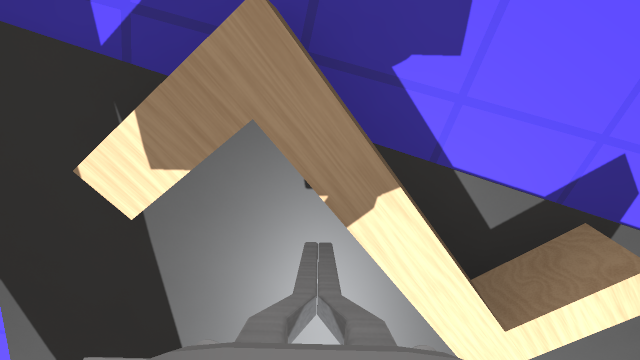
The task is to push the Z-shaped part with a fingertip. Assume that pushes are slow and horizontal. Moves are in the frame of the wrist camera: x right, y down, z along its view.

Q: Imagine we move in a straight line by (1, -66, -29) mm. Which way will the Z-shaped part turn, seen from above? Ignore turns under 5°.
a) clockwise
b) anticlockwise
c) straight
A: a

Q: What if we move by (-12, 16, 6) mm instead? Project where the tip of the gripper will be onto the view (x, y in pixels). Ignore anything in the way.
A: (285, 291)
